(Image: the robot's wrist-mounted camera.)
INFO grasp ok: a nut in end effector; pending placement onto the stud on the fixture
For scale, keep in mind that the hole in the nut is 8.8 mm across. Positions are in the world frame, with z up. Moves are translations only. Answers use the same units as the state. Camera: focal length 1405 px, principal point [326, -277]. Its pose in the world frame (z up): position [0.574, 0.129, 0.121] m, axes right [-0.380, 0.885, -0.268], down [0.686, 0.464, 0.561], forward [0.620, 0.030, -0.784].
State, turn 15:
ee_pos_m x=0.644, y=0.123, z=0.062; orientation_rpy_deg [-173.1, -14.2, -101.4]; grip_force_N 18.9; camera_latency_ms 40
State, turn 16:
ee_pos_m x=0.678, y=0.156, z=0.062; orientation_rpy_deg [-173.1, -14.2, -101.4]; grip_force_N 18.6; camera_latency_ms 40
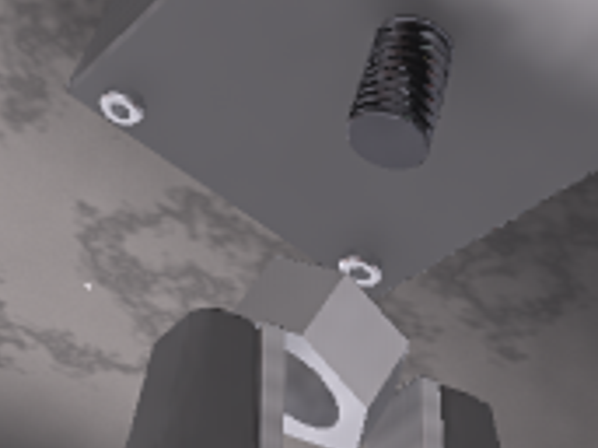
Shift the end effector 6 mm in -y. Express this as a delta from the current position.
x=0.000, y=-0.006, z=0.000
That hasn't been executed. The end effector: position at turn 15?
x=0.644, y=0.123, z=0.062
